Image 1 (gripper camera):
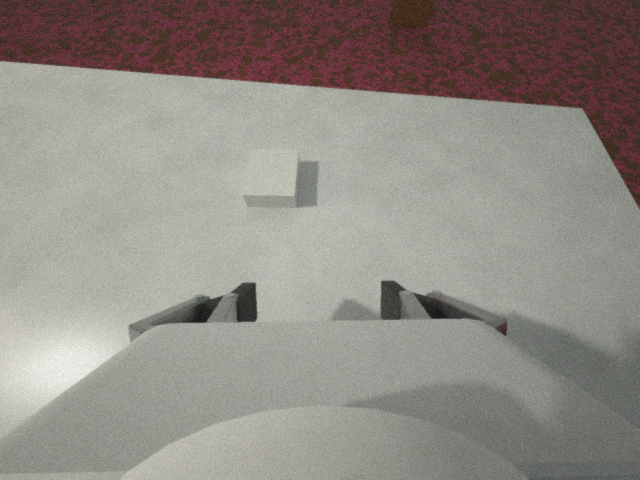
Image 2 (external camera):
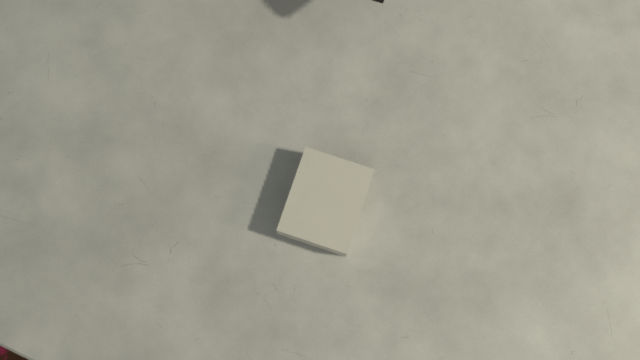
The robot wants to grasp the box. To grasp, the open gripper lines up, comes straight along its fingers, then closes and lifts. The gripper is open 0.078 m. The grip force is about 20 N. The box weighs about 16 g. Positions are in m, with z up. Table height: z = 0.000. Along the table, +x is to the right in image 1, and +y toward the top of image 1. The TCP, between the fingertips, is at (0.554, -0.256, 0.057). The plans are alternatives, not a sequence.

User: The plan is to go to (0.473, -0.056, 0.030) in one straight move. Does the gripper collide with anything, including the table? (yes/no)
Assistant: no

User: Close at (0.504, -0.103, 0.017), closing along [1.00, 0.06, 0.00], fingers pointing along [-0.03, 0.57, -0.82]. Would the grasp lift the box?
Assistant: Yes

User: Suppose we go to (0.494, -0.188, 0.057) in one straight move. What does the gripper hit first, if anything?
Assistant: Nothing

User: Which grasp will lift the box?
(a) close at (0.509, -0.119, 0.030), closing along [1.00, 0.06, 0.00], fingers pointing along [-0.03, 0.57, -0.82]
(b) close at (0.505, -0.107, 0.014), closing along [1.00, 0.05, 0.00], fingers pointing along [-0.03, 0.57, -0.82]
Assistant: (b)

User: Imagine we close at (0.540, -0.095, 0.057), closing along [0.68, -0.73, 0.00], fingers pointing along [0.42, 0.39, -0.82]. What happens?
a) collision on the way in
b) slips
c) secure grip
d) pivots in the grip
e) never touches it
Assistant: e

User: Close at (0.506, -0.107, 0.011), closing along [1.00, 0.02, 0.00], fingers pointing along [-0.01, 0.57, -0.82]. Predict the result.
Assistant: It's held firmly, and lifts cleanly.

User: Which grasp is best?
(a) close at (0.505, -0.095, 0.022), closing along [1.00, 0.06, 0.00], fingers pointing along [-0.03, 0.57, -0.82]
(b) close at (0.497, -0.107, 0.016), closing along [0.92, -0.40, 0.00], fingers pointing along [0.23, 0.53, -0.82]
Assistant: (a)

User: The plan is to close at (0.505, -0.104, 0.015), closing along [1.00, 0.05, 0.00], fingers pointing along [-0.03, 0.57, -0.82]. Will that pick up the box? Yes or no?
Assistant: Yes

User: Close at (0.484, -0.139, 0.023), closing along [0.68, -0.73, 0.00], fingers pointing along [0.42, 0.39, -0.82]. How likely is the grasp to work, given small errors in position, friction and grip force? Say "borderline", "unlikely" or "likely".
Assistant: unlikely

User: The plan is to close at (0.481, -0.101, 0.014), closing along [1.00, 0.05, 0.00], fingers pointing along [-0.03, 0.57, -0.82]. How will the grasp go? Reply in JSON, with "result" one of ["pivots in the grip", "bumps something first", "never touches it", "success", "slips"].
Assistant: {"result": "bumps something first"}

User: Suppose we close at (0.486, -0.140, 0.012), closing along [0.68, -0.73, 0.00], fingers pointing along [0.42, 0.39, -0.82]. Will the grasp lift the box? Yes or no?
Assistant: No
